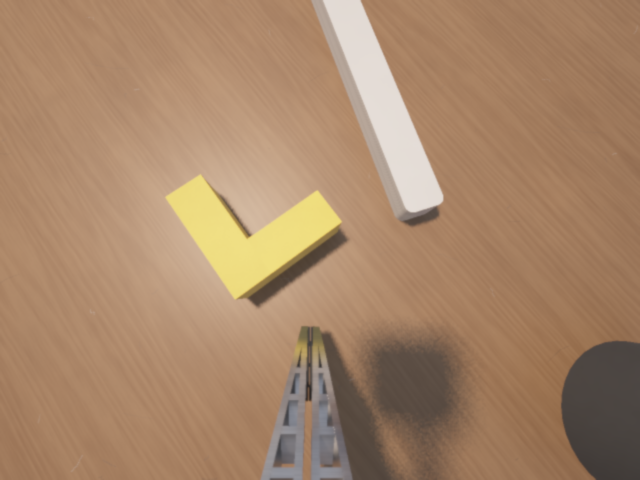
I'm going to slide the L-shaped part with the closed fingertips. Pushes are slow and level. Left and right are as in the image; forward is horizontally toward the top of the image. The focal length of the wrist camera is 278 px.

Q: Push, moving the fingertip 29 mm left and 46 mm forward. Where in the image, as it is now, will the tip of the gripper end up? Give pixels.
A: [259, 250]

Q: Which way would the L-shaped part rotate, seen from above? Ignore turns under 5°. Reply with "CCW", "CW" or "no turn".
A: no turn

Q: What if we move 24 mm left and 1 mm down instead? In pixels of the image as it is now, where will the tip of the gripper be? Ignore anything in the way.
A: [264, 335]

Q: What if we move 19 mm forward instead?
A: [310, 298]

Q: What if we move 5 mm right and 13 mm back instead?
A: [319, 361]

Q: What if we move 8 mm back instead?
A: [310, 351]

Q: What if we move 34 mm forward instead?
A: [310, 272]

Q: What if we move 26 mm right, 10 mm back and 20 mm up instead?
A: [366, 363]
